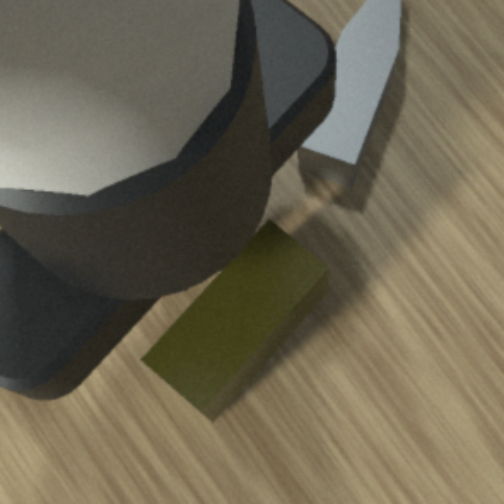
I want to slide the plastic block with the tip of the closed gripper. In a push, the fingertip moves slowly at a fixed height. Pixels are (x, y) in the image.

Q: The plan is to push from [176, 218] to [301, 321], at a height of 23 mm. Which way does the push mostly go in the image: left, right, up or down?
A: right

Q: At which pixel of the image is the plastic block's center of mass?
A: [240, 323]

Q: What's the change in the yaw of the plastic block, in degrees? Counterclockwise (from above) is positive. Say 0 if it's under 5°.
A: -54
